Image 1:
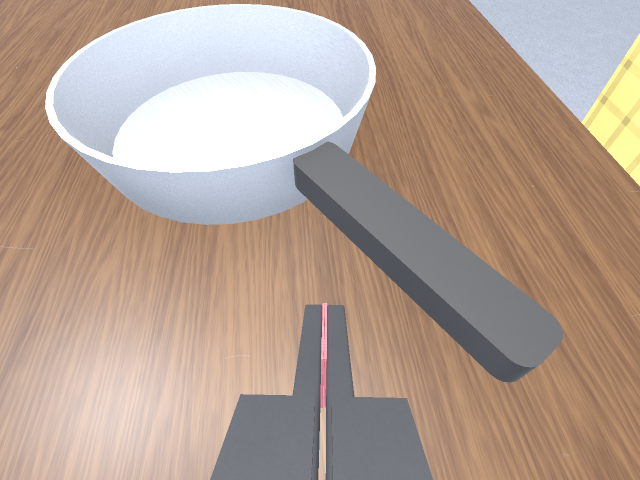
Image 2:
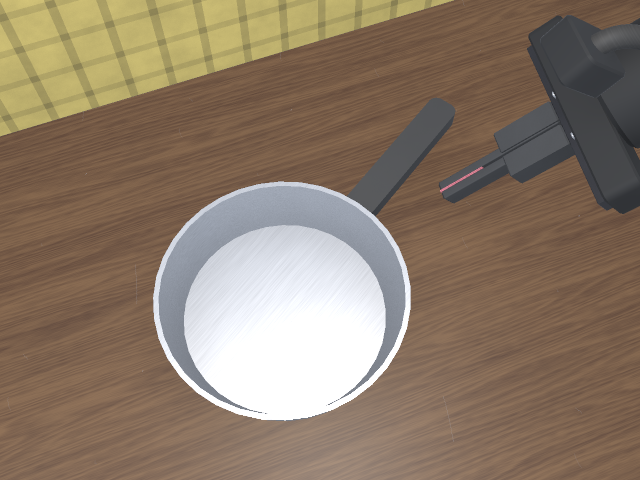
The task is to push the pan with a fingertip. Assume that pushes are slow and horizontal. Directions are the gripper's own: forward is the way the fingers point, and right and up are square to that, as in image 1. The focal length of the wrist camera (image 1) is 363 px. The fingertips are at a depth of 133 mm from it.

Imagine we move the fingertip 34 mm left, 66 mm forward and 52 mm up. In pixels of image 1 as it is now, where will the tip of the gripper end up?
(259, 168)

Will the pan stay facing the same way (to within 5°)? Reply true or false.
true
